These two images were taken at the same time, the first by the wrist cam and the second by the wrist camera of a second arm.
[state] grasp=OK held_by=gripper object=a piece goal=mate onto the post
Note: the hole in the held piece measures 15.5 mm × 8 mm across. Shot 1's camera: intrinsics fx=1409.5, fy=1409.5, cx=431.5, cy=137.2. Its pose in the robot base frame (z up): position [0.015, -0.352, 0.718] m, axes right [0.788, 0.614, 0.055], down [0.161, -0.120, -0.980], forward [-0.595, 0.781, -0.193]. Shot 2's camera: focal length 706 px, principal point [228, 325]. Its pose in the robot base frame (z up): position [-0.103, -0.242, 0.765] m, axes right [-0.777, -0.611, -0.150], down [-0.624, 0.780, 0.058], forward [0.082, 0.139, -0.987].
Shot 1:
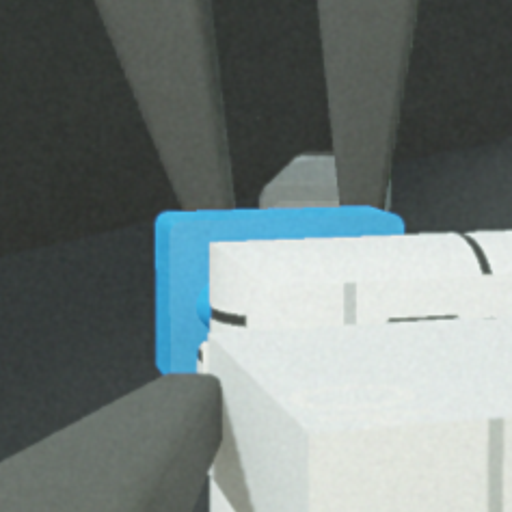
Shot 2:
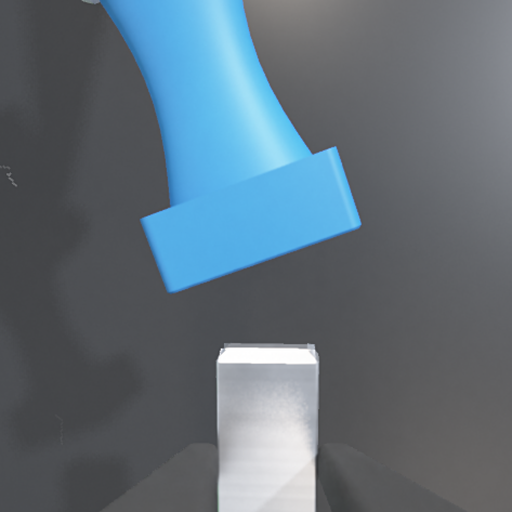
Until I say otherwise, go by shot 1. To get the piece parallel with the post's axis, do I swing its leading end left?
No

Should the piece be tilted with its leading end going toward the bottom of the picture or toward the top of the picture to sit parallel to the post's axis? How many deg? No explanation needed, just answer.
Up, 1°

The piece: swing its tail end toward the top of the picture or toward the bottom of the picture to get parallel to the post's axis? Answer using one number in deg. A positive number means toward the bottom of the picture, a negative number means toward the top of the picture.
1

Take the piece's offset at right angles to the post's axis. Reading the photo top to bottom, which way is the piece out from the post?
Toward the top
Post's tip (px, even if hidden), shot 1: [279, 289]
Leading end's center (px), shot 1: [269, 287]
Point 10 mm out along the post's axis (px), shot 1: [270, 305]
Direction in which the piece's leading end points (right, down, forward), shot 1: [-0.33, -0.05, 0.94]
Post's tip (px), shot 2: [268, 346]
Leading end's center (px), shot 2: [265, 254]
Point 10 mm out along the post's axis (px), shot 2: [268, 276]
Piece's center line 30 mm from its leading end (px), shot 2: [189, 36]
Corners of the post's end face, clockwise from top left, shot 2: [224, 341], [314, 342], [314, 351], [220, 349]
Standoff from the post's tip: 13.3 mm
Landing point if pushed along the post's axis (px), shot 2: [265, 350]
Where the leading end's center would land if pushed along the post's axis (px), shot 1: [281, 268]
